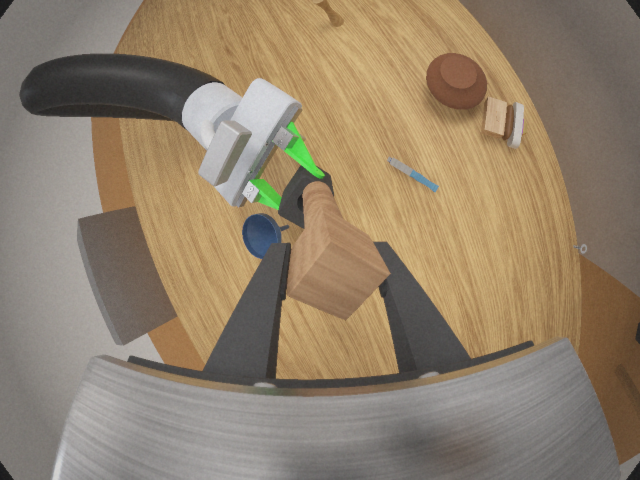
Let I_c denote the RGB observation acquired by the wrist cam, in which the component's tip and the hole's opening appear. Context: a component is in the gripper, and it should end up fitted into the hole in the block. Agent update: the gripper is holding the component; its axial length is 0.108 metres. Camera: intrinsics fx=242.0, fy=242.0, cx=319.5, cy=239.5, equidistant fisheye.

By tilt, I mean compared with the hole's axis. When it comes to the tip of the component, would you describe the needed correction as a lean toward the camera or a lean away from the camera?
Toward
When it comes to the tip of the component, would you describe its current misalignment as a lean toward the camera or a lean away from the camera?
Away
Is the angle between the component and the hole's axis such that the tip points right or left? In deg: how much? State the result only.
Left, 3°
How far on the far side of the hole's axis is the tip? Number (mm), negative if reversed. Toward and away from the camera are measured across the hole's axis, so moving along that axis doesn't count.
-19.9
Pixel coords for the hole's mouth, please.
[309, 203]
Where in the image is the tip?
[316, 194]
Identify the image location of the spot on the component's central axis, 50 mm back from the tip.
[323, 220]
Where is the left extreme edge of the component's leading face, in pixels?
[304, 194]
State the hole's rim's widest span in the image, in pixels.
25 px
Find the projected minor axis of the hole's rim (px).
22 px
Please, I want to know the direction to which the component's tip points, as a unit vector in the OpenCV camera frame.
[-0.09, -0.47, 0.88]
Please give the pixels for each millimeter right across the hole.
1.1
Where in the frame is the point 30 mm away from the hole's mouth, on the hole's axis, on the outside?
[308, 220]
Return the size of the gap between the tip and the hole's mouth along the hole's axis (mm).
25.2 mm
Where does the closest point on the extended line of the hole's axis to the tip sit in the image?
[308, 217]
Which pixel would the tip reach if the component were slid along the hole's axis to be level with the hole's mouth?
[316, 182]
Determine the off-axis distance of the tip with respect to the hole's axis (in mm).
20.8 mm
